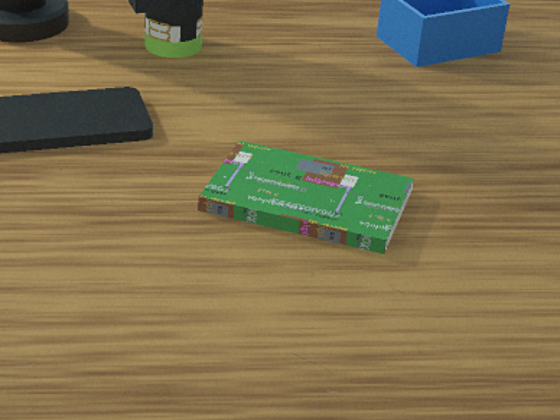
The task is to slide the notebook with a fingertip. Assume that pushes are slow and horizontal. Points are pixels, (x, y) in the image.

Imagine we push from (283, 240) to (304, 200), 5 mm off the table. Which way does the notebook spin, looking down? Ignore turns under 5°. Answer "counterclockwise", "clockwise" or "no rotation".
no rotation

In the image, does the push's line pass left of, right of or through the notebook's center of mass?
Through it

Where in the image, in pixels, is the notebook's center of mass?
(307, 194)

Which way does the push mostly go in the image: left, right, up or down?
up
